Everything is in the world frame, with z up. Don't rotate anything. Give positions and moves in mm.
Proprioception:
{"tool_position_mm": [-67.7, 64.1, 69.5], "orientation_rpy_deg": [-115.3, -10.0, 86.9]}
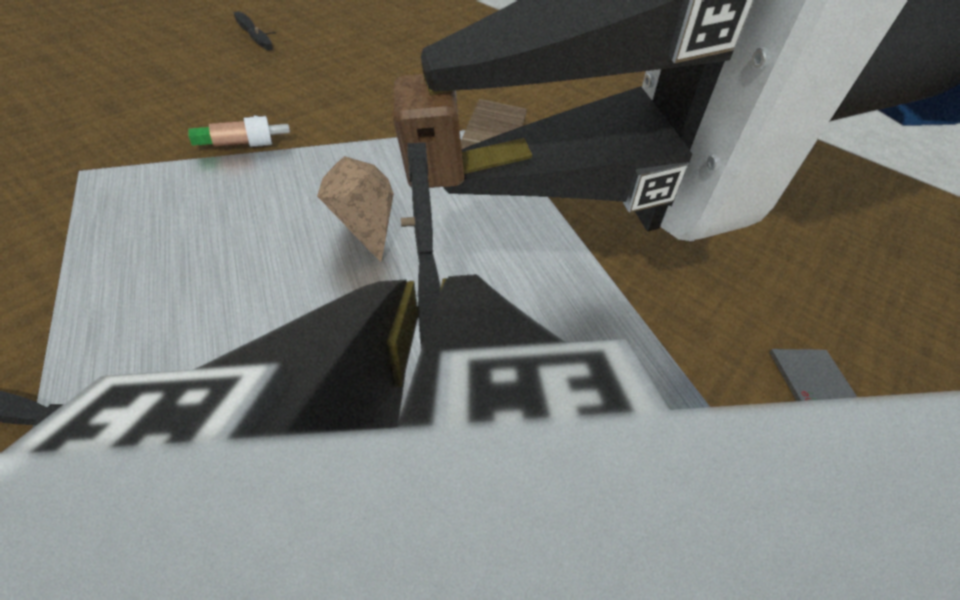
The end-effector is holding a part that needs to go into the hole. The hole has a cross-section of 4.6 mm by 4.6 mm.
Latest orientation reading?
[-115.3, -10.0, 86.9]
